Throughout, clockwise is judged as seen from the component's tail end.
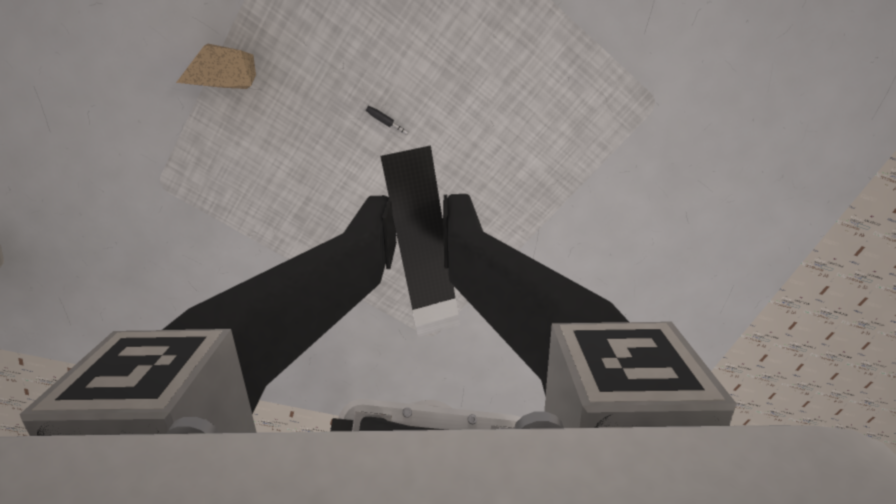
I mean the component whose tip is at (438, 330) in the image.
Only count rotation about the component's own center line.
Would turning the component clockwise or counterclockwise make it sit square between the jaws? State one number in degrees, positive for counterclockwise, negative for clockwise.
-16
